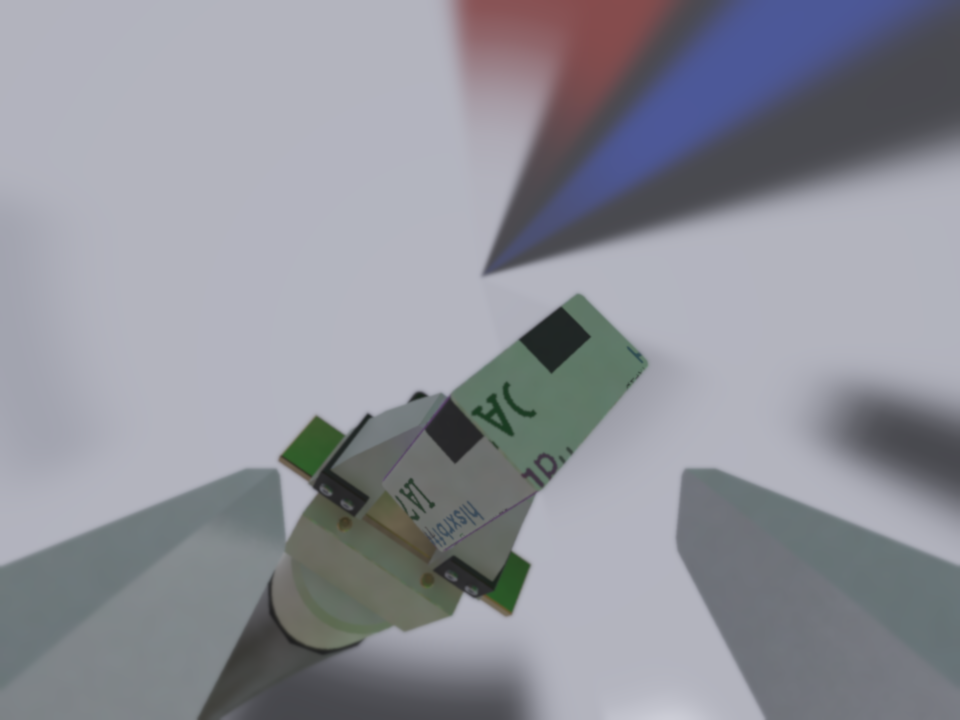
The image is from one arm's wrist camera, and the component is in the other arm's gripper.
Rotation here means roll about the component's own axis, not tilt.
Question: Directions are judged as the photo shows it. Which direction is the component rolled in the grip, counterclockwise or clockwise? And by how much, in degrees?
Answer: Clockwise, 15°
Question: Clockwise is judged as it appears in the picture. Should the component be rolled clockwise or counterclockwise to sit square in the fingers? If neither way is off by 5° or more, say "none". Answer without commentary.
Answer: Counterclockwise
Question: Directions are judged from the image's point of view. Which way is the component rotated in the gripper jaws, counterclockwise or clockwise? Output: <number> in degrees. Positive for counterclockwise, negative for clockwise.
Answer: -15
